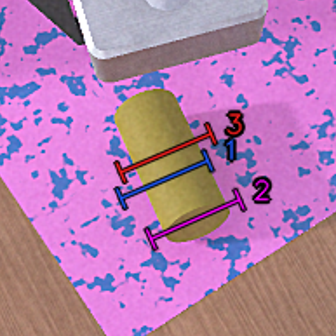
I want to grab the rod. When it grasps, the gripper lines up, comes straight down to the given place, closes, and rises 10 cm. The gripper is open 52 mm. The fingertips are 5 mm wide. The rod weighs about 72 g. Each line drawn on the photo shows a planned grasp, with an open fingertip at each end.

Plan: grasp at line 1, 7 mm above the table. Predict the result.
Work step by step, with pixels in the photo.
Open fingertips: [121, 198] and [207, 160]
Way in: clear.
The fingers overlap it by 29 mm from their tips.
Width at the pads: 36 mm
Once gripped, the pads press on it head-on.
Weight: about 72 g
Center of mass: [170, 165], 1 mm horizontally from the middle of where it's gripped
The pads can hold that.
Answer: It's held firmly, and lifts cleanly.
